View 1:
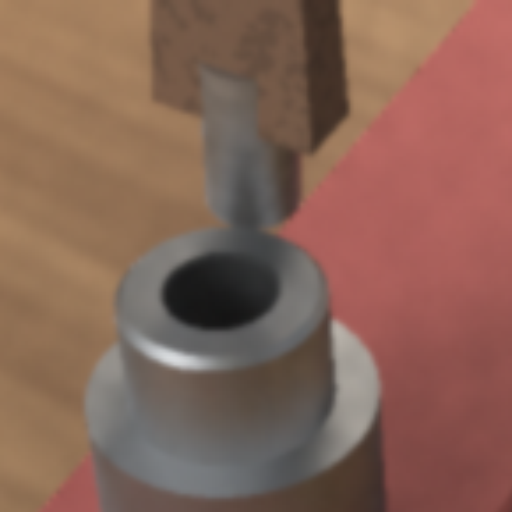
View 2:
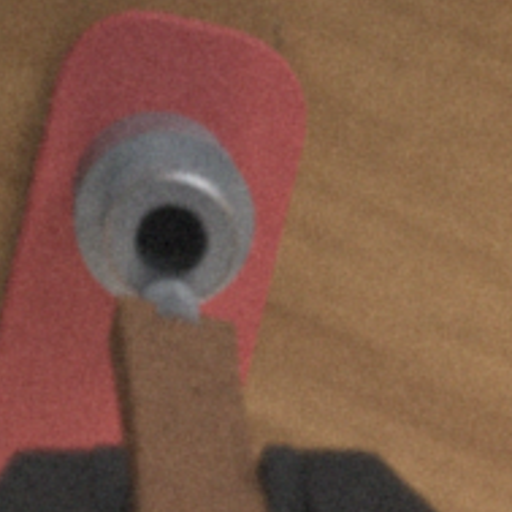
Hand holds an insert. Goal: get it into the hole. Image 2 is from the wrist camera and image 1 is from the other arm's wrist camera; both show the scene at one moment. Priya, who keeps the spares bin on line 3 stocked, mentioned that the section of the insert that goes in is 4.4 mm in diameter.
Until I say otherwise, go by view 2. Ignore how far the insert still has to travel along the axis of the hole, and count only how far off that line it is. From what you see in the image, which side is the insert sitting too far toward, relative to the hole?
The left

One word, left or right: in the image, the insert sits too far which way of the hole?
left

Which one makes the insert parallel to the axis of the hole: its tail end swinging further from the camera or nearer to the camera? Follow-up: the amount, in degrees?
1° further

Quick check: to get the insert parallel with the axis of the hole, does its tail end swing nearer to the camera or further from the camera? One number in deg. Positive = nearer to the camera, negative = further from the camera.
-1

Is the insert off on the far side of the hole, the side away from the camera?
Yes

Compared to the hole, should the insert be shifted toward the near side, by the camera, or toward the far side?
Toward the near side, 4 mm.
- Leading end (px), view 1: (254, 200)
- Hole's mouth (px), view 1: (220, 290)
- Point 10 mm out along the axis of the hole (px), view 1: (200, 106)
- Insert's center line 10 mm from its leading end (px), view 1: (246, 14)
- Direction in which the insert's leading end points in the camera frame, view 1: [0.00, 0.62, 0.78]
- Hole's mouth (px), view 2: (171, 240)
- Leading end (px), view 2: (168, 310)
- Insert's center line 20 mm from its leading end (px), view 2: (181, 409)
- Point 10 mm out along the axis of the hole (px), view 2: (183, 277)
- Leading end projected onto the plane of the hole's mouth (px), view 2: (166, 304)
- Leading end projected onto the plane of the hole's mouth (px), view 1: (256, 227)
